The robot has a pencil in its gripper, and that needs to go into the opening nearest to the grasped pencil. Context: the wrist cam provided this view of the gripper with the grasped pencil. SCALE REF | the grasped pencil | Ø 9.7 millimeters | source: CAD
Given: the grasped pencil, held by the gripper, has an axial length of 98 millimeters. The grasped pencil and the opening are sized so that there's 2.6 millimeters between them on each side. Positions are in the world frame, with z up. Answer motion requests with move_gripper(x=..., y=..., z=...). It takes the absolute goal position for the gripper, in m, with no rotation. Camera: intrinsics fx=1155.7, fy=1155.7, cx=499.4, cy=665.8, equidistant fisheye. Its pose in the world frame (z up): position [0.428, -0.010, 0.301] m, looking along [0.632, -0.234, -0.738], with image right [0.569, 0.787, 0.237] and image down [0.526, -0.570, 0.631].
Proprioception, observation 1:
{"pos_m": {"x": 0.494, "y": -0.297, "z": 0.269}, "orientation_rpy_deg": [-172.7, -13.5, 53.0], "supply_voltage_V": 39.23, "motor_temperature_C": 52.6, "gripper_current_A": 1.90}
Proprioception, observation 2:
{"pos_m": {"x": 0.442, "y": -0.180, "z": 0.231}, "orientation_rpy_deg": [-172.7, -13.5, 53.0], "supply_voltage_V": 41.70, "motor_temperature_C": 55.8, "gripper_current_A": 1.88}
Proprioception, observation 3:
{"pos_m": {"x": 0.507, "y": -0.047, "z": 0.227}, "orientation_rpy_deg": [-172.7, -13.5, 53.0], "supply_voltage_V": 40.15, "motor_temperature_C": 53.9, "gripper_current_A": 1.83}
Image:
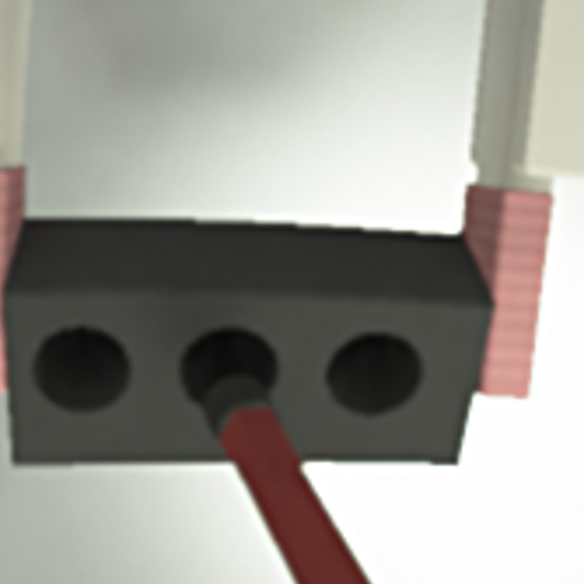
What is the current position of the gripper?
{"x": 0.507, "y": -0.047, "z": 0.227}

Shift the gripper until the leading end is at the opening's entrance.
move_gripper(x=0.504, y=-0.045, z=0.225)

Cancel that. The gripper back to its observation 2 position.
move_gripper(x=0.442, y=-0.180, z=0.231)
